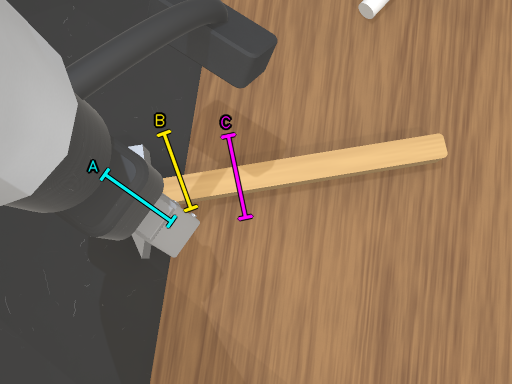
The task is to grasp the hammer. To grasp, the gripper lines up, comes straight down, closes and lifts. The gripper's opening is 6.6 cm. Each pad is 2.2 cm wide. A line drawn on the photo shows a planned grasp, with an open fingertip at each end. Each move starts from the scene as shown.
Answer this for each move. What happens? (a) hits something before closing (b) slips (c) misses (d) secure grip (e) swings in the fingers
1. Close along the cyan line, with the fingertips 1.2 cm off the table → d
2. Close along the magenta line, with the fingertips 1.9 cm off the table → c
